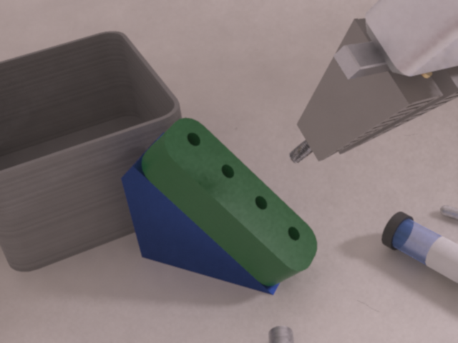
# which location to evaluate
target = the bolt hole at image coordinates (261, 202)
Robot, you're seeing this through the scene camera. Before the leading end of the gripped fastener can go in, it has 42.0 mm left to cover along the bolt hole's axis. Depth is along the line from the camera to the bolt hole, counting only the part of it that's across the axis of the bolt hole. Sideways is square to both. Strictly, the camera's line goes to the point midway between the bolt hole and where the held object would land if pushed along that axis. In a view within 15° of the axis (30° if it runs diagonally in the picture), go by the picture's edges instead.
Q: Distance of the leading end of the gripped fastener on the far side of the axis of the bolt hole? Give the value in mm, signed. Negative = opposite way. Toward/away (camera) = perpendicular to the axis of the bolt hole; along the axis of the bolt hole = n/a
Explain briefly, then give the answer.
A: Tip at (294, 157), bolt hole at (261, 202)
Gap along the axis ≈ 42.0 mm
Pushed straight in, it lands at (239, 197)
Its miss has a component of 14.7 px closer to the camera
Scale that way ≈ 1.51 px/mm
Offset = 14.7 / 1.51 = 9.7 mm
Answer: -9.7

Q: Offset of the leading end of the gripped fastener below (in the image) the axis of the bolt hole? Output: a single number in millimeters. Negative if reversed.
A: -8.1

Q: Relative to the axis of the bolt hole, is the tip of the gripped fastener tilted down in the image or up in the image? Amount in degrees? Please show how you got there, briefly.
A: Tip at (294, 157)
10 mm back along its center line: (308, 146)
If it were straight, that would be at (309, 146)
The difference has a component of 0.8 px up in the image
At about 2.41 px/mm, that's 0.8 / 2.41 = 0.3 mm
Its back end leans asin(0.3 / 10) = 2° that way, so its tip points down in the image
Answer: down, 2°

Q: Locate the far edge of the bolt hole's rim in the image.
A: (265, 199)

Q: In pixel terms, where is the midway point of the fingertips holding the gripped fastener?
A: (320, 138)

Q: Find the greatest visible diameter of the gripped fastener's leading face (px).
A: 13 px

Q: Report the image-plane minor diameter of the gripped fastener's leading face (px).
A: 9 px

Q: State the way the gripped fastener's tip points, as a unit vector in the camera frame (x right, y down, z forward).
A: [-0.53, 0.46, 0.72]

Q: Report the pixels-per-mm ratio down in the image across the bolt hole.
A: 2.1

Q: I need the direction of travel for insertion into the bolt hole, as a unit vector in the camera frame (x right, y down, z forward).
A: [-0.55, 0.43, 0.72]
